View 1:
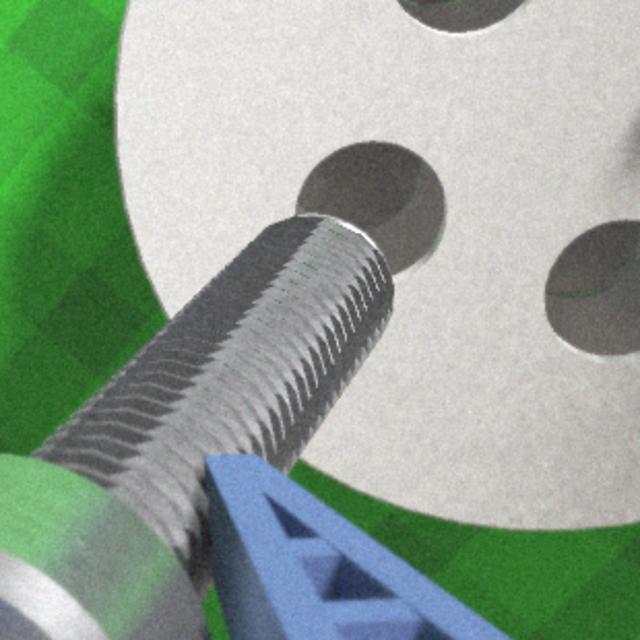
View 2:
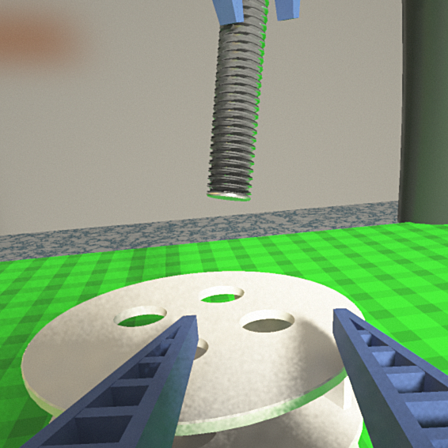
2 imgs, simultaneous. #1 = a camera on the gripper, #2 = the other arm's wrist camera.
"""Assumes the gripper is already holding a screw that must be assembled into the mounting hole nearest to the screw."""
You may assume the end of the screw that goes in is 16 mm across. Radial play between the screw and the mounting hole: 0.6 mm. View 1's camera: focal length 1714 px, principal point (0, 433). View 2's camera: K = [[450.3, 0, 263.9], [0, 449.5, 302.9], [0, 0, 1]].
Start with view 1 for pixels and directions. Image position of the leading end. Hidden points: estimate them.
(316, 289)

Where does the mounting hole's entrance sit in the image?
(370, 215)

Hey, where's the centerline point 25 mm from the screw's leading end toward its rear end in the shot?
(241, 377)

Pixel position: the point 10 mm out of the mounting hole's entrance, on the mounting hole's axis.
(377, 236)

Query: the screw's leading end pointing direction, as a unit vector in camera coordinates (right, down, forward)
[0.41, -0.37, 0.83]

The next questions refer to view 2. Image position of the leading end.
(228, 198)

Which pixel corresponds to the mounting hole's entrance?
(220, 294)

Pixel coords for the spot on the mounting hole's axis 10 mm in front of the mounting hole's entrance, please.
(218, 267)

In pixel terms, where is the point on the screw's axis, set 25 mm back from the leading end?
(235, 123)

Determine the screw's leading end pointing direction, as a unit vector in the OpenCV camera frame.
[-0.10, 0.99, 0.13]

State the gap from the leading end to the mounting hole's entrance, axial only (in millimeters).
33.1

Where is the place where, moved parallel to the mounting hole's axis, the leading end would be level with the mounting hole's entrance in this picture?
(235, 288)

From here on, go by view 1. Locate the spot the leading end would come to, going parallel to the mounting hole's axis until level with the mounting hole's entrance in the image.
(303, 211)

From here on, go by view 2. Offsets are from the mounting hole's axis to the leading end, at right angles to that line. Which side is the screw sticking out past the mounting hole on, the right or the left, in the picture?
right

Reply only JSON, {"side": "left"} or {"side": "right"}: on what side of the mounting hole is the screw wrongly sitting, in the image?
{"side": "right"}

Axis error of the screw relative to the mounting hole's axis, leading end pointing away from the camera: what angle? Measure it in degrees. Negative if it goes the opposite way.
-14

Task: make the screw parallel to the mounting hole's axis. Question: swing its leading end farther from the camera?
Yes

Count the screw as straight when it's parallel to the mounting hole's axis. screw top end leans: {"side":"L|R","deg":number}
{"side":"R","deg":10}

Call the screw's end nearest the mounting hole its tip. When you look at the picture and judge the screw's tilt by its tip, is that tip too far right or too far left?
The tip is too far left.

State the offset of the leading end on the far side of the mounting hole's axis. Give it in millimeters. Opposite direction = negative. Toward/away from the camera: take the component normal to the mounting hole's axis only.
5.1

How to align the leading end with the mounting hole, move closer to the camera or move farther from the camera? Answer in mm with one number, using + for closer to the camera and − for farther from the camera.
5.1
